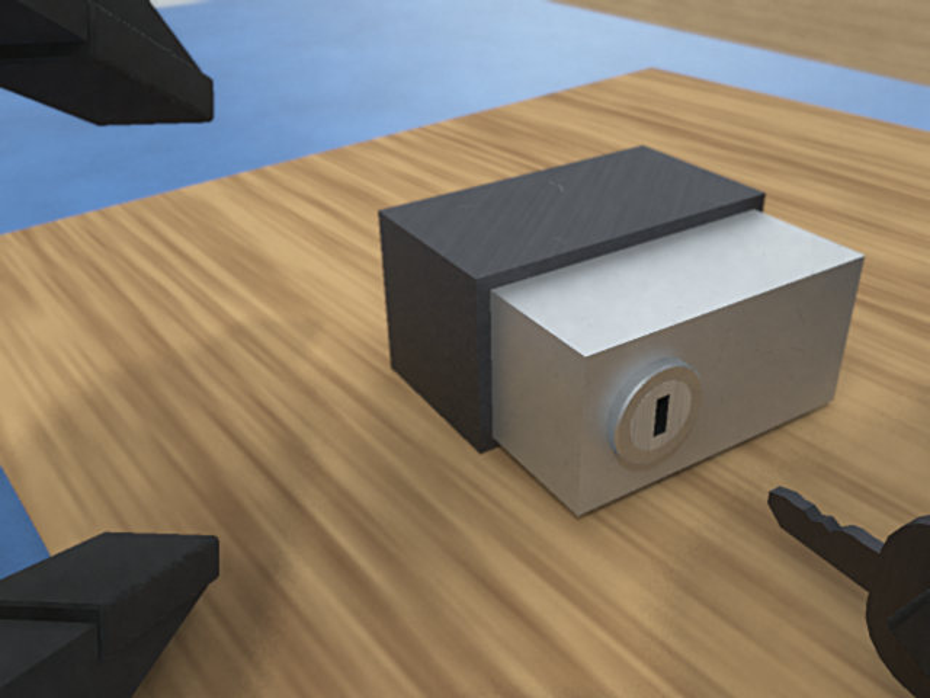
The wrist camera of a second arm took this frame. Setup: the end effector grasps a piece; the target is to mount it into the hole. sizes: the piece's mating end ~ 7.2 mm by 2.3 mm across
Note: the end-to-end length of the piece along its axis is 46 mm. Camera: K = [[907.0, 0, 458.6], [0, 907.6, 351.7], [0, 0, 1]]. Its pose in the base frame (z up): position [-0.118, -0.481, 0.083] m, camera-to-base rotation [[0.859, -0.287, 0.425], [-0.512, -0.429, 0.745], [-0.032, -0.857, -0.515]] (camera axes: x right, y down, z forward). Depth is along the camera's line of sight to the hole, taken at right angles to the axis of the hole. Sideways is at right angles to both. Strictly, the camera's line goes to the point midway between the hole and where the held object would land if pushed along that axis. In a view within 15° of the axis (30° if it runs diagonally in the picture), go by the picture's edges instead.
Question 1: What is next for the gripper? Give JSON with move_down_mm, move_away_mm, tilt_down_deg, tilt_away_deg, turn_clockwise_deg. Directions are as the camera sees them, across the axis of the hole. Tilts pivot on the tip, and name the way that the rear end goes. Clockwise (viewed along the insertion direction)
{"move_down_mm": 0.2, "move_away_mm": -0.1, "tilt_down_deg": 0, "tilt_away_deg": 0, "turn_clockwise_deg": 0}

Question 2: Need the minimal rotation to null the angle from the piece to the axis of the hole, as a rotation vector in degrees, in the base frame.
[0, 0, 0]

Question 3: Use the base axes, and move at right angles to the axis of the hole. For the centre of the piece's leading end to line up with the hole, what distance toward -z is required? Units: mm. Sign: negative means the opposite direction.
0.0

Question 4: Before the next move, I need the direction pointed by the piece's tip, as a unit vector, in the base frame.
[0.00, 1.00, 0.00]

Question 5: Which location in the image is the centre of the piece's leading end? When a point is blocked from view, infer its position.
(773, 494)

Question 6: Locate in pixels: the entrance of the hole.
(661, 415)

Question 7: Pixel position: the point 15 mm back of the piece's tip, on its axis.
(859, 555)

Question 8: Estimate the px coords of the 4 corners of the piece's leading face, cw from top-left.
(769, 491), (780, 485), (777, 497), (766, 502)

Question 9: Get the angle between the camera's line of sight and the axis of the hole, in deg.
54

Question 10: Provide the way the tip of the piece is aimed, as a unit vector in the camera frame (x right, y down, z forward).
[-0.51, -0.43, 0.74]

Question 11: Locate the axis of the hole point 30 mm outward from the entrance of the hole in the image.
(804, 517)

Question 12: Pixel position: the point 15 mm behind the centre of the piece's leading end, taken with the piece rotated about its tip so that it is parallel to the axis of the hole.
(859, 555)

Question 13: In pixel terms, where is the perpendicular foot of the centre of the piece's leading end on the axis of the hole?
(772, 494)

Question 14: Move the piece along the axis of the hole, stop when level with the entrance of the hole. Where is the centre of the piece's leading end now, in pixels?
(662, 415)

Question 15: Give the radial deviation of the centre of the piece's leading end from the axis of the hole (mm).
0.2
